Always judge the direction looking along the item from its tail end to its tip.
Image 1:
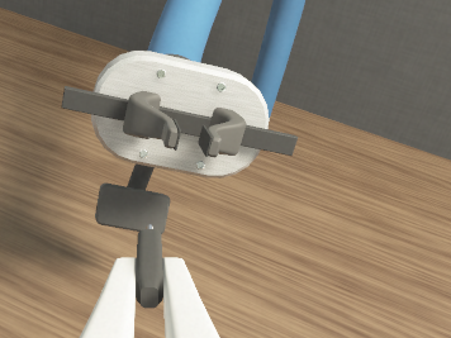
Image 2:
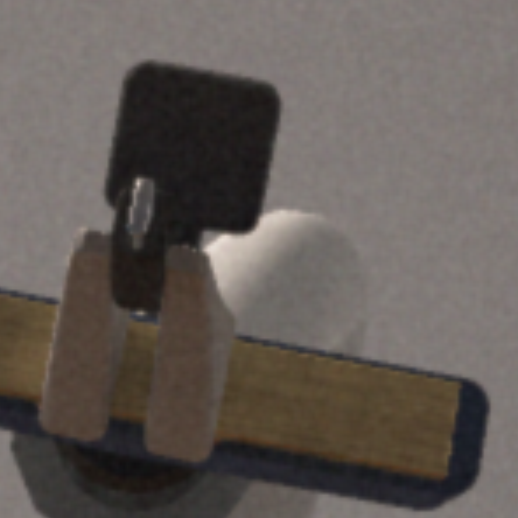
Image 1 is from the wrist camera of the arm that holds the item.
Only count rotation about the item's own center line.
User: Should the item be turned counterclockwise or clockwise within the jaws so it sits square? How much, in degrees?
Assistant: 0°
